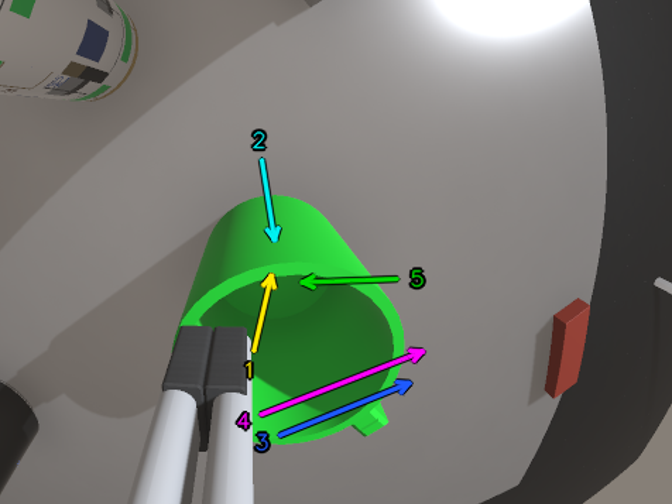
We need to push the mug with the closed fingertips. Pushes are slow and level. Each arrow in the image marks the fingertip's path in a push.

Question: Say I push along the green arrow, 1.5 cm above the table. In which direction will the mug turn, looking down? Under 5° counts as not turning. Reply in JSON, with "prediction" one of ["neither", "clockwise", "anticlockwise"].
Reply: {"prediction": "neither"}

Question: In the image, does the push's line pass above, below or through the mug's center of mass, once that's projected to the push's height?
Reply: Through it

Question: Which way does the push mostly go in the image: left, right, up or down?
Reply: left

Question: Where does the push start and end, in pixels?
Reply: From (396, 279) to (302, 282)
